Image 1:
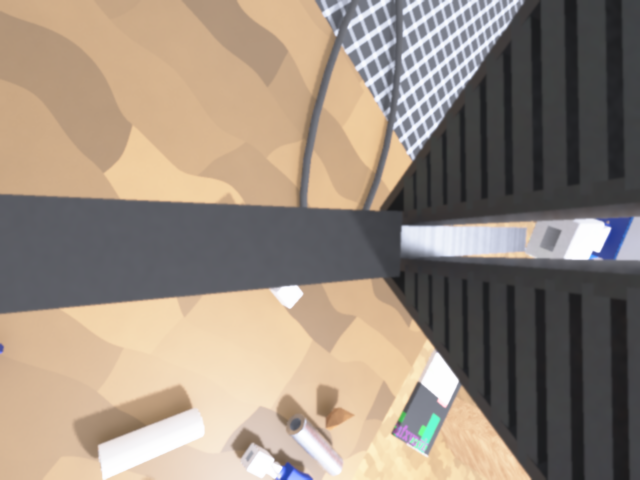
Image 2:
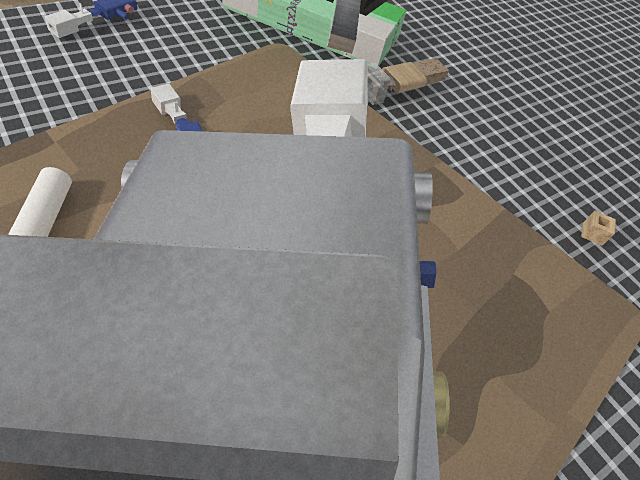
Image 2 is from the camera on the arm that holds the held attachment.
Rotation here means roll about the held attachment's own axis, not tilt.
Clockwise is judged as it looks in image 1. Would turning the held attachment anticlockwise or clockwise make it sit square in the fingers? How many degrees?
anticlockwise, 3°
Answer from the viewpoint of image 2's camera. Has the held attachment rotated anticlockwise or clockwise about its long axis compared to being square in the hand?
anticlockwise
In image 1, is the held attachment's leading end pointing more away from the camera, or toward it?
toward
